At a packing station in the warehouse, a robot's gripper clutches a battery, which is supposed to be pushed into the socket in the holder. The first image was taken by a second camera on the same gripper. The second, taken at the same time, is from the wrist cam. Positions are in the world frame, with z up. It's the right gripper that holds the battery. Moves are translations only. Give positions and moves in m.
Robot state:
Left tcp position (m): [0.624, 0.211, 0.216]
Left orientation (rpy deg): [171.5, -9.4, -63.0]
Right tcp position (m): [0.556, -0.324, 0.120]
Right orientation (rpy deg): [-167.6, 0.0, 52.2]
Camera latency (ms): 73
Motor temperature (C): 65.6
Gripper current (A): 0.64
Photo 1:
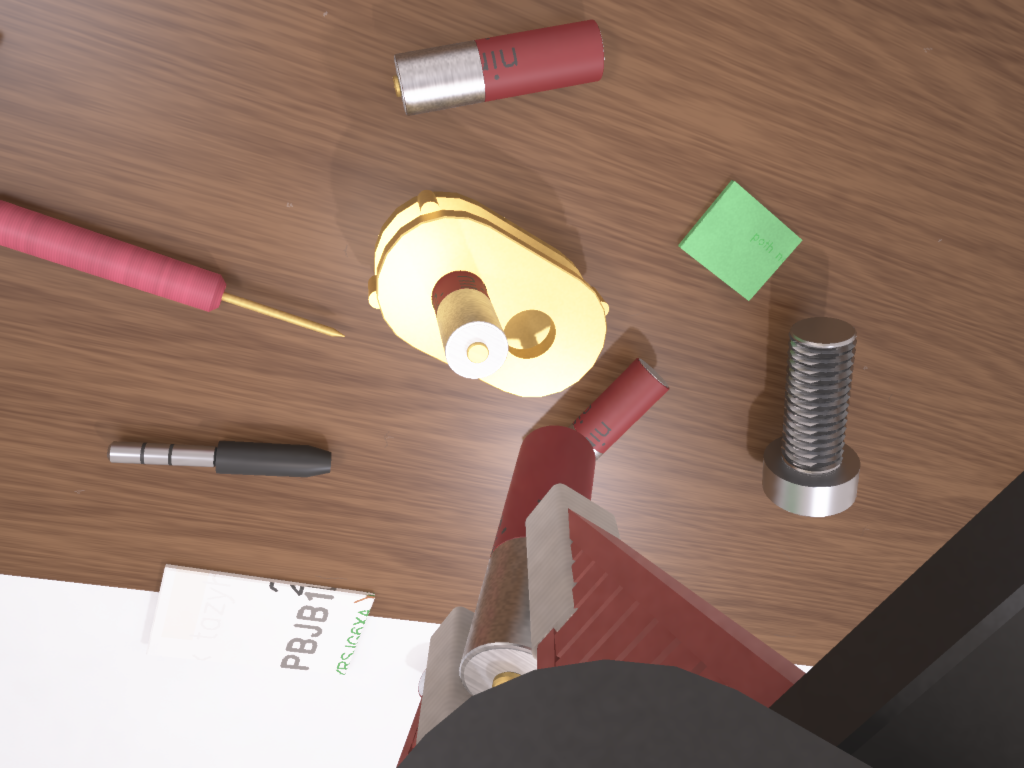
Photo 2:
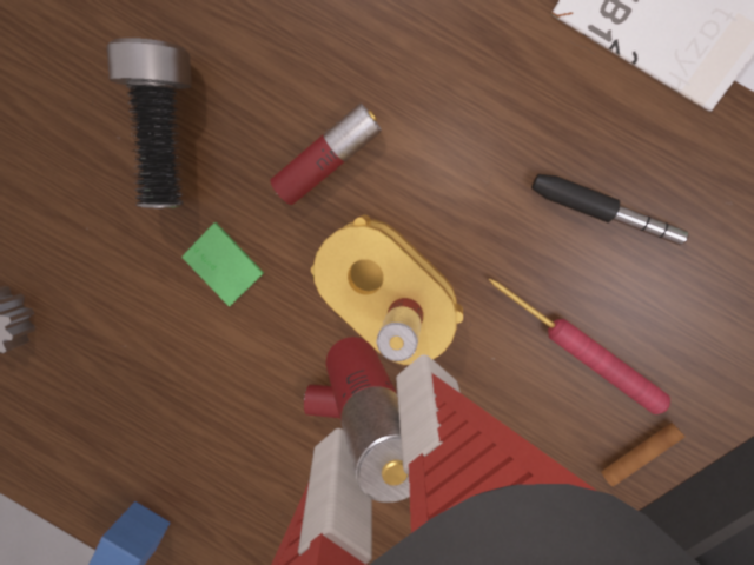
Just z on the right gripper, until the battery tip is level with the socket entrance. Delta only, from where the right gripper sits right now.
[0.000, 0.000, -0.067]
